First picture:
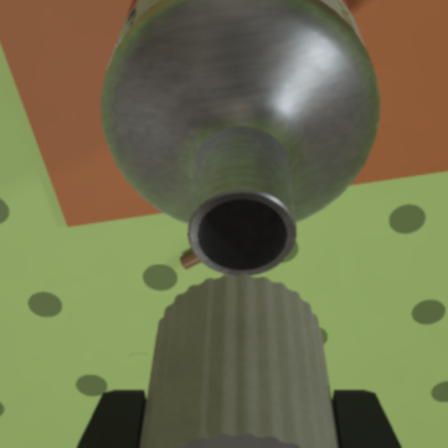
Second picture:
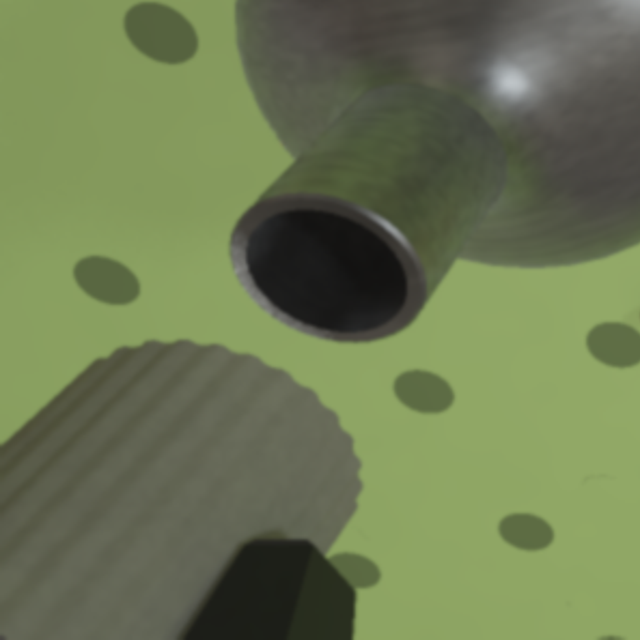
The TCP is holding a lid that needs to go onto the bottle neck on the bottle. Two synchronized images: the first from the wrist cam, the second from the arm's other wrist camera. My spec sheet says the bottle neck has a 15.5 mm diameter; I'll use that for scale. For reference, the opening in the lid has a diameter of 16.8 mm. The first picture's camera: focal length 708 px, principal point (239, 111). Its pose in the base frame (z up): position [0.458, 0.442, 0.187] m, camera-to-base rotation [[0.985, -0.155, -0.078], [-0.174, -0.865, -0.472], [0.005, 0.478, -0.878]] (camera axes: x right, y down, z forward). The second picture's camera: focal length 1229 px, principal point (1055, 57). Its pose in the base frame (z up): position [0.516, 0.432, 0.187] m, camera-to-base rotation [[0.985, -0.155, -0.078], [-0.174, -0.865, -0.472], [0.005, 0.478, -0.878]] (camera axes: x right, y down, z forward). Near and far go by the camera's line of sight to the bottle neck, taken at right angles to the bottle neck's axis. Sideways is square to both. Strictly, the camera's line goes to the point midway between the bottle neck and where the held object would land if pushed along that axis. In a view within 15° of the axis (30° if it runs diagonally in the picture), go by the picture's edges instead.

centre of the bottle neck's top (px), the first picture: (242, 235)
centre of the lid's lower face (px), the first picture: (239, 340)
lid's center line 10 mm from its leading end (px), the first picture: (239, 405)
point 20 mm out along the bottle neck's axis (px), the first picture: (243, 344)
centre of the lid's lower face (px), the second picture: (215, 454)
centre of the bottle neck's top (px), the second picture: (327, 272)
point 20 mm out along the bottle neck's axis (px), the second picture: (173, 460)
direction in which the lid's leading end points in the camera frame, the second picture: [0.00, -0.42, 0.91]
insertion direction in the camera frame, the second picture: [-0.01, -0.48, 0.88]
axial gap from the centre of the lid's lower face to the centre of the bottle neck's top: 16.2 mm
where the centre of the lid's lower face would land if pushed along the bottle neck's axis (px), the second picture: (332, 305)
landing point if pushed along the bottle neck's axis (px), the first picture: (238, 254)
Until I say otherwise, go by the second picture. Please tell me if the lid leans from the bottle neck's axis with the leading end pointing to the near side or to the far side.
far side
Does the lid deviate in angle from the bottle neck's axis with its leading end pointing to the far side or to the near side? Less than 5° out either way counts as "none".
none
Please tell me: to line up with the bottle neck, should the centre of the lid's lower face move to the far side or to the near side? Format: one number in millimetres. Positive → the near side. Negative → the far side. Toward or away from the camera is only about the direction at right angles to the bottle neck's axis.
2.9
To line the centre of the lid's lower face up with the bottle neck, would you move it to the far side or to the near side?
near side
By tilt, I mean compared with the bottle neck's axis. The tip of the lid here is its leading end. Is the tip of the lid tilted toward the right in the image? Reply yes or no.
yes
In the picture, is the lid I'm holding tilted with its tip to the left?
No
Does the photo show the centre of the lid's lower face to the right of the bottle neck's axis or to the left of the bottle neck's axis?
right
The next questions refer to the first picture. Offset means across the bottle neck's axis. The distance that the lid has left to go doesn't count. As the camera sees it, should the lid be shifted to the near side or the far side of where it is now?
the near side
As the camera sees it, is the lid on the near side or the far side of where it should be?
the far side
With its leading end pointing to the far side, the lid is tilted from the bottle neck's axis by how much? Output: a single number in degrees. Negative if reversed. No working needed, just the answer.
3
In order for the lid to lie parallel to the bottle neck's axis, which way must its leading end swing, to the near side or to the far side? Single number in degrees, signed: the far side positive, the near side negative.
-3
